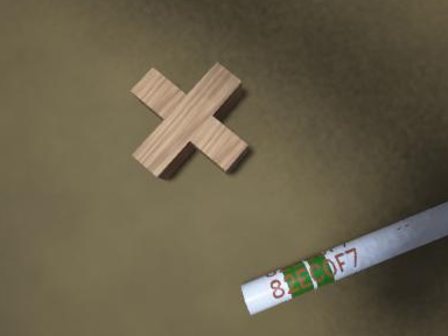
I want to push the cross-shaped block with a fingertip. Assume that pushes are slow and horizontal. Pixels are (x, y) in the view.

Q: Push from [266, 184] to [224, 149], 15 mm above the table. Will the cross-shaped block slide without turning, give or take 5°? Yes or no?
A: Yes
